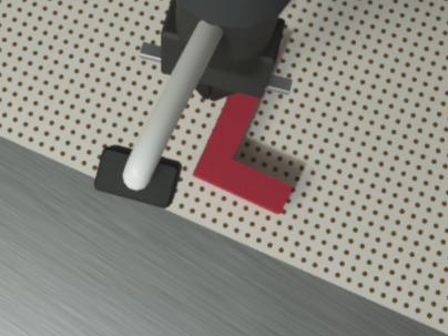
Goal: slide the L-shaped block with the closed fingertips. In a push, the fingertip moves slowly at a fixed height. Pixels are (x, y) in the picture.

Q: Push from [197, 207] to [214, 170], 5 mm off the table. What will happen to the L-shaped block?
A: It slides along with almost no turn.
